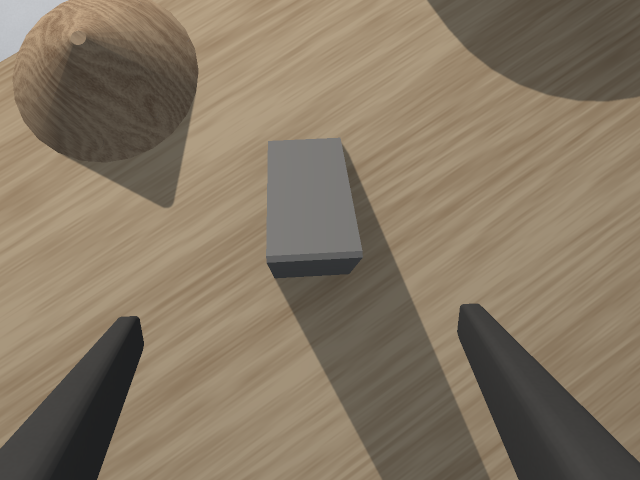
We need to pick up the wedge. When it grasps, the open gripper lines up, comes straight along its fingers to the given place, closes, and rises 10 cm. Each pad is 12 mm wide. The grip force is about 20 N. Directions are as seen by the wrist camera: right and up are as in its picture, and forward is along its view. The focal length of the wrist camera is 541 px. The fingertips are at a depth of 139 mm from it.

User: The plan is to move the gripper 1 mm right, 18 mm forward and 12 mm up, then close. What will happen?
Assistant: The fingers miss it, and close on air.

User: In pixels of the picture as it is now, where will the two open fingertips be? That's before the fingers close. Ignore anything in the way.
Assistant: [167, 278] and [447, 269]

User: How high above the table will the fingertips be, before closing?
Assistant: 51 mm
